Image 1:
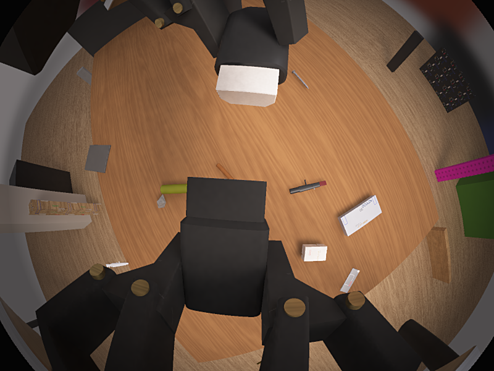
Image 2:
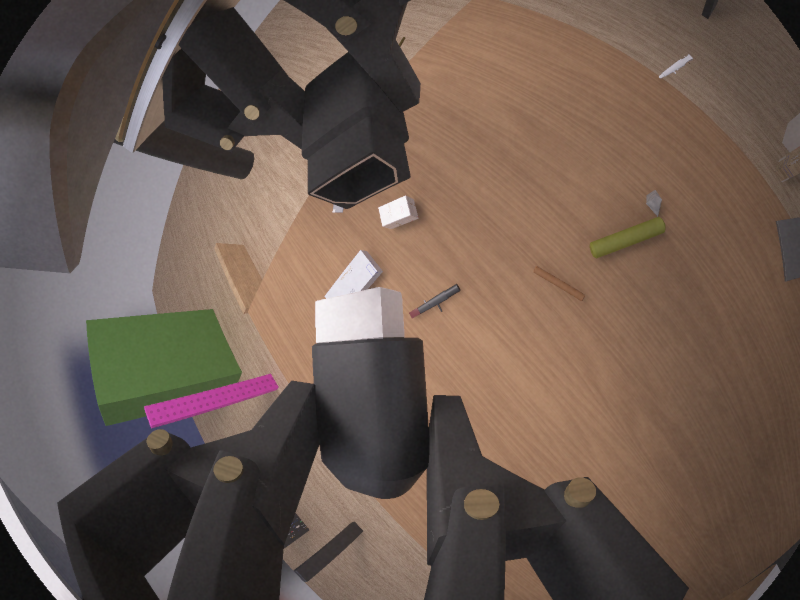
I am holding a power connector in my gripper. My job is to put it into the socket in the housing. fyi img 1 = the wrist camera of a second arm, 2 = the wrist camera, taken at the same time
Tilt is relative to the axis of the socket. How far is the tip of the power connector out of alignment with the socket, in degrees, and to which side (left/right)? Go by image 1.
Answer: 3 degrees, left
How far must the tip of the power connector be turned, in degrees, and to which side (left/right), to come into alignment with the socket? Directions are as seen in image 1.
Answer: 3 degrees, right
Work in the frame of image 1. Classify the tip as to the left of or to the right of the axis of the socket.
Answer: right
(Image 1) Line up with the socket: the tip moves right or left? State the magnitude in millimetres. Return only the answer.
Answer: left, 3.4 mm
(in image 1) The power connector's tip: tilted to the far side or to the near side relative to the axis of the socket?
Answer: far side
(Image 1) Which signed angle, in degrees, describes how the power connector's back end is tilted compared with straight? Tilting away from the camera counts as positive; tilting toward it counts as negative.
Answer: -4°
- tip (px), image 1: (246, 99)
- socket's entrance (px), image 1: (229, 179)
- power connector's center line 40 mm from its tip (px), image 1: (259, 16)
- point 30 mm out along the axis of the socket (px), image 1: (237, 85)
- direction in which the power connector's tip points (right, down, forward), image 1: [-0.12, 0.99, 0.07]
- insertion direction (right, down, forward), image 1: [-0.06, 1.00, 0.00]
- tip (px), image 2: (362, 297)
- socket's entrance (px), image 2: (358, 184)
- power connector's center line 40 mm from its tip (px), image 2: (376, 480)
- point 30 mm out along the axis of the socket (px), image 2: (374, 315)
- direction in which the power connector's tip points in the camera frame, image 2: [-0.07, -0.98, 0.18]
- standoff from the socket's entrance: 25.6 mm
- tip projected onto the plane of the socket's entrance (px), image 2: (351, 191)
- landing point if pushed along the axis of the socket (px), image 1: (240, 180)
